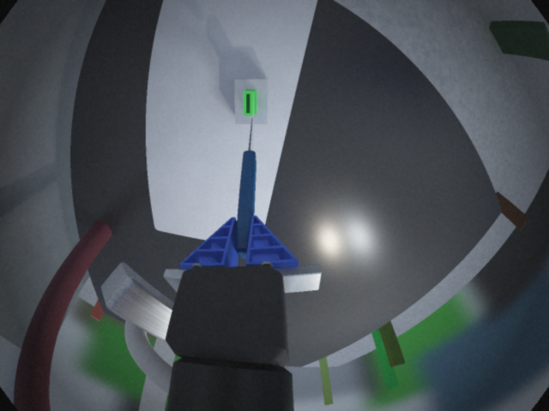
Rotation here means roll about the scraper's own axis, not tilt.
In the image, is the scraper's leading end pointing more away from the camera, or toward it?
Away
